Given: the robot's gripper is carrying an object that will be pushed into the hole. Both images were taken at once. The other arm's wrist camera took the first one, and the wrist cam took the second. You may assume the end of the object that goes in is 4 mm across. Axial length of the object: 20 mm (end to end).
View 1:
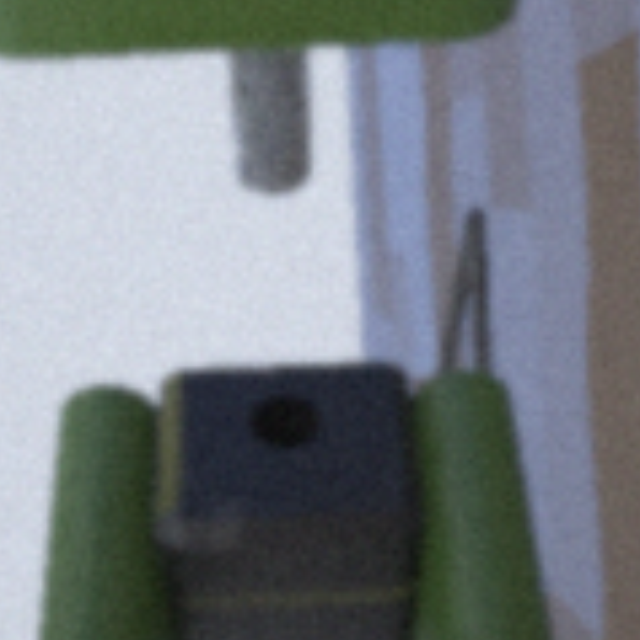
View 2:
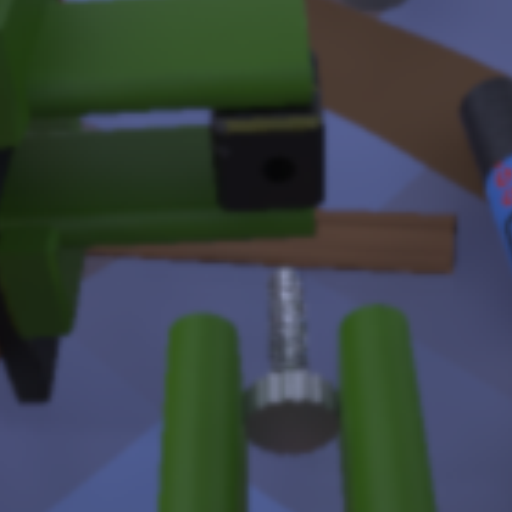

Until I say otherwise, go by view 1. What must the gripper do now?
It's lined up and straight, so push it straight in.

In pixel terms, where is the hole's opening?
[284, 421]

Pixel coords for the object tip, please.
[273, 173]

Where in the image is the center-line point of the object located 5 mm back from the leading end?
[270, 94]

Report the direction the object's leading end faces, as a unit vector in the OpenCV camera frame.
[0.03, 0.76, 0.65]

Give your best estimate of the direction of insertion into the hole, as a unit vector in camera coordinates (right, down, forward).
[0.03, 0.76, 0.65]

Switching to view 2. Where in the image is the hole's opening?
[278, 169]

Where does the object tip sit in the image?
[285, 280]

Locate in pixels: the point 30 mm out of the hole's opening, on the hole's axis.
[287, 356]

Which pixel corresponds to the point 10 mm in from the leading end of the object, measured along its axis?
[288, 349]

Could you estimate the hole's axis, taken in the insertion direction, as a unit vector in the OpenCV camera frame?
[-0.01, -0.63, 0.78]

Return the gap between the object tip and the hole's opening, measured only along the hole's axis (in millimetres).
19.2

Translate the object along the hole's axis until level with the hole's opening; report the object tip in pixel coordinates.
[280, 169]

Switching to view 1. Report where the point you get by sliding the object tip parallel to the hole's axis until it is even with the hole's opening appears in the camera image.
[284, 420]
